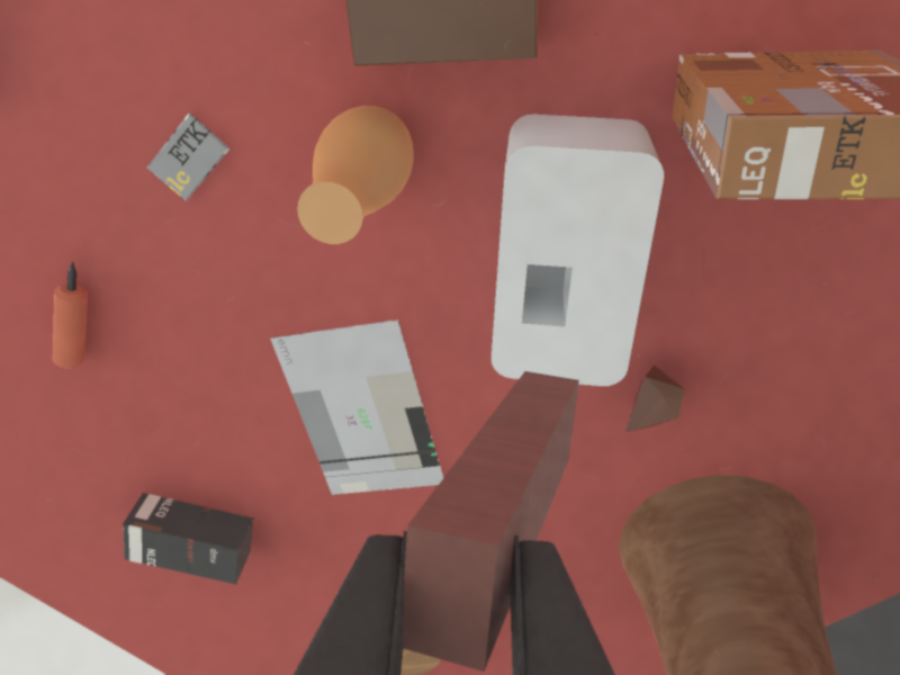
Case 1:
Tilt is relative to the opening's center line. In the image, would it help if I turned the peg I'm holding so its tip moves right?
No

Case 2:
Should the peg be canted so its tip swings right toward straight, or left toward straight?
Left

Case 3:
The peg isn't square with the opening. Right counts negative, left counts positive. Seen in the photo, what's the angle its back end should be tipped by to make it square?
-10°

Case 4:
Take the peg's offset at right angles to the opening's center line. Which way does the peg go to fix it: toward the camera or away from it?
Toward the camera, 1 mm.

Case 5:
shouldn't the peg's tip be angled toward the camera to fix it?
yes

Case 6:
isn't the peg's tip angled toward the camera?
no
